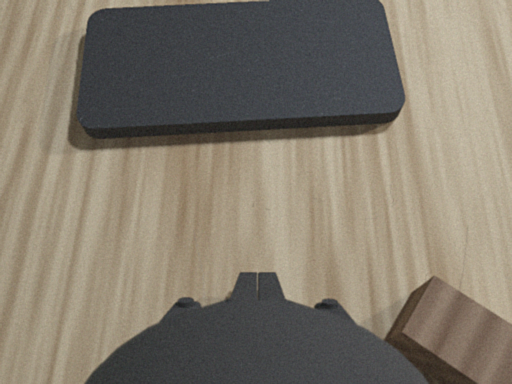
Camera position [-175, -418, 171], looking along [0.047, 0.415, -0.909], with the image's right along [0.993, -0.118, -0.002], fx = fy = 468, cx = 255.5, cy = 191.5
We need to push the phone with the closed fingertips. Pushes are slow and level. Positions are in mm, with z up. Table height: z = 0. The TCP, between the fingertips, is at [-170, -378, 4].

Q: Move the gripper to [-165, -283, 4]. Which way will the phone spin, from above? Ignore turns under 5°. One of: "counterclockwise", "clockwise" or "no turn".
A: no turn
